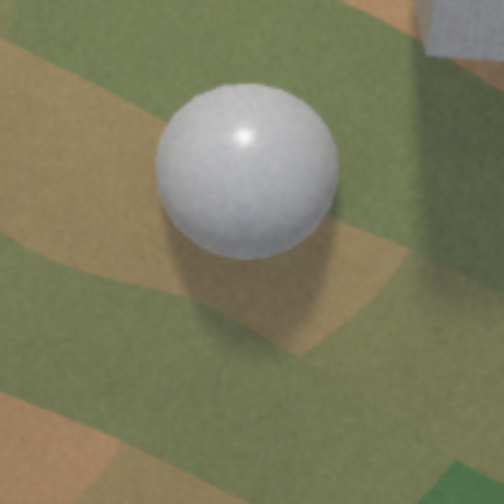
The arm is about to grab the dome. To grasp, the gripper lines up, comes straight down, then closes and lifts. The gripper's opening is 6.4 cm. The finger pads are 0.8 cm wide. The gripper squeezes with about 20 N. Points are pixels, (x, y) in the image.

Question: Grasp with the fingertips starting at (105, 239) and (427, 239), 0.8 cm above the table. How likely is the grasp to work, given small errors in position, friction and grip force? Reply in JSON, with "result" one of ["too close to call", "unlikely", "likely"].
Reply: {"result": "too close to call"}
